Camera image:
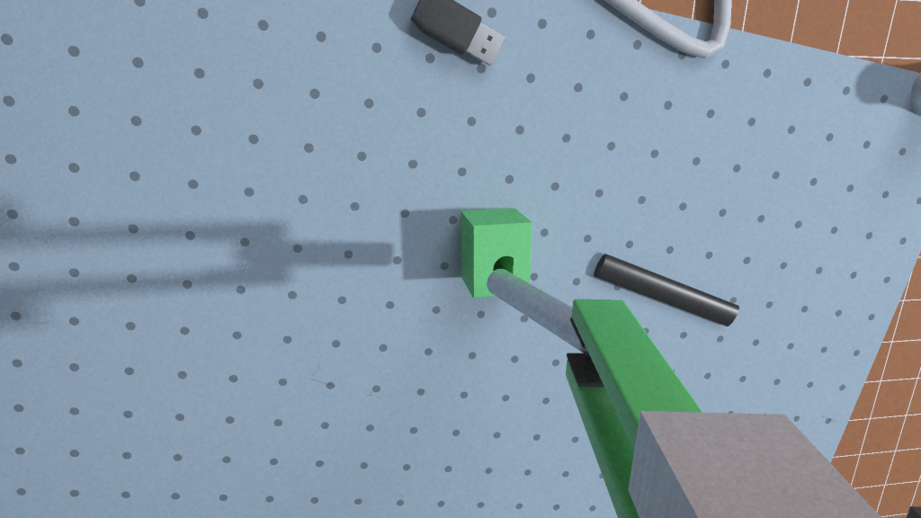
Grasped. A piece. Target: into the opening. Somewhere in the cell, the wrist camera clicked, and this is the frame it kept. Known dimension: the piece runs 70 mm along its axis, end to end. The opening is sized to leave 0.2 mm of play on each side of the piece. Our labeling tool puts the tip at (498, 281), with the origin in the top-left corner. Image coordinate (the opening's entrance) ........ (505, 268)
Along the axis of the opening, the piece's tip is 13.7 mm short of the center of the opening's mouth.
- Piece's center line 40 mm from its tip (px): (558, 317)
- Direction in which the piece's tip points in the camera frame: [-0.43, -0.27, 0.86]
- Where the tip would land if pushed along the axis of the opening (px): (490, 270)
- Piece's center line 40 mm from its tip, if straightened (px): (529, 324)
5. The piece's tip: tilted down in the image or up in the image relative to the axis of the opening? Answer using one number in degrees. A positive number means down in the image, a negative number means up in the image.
1
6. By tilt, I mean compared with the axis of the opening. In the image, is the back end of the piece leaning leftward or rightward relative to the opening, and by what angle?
Rightward, 15°
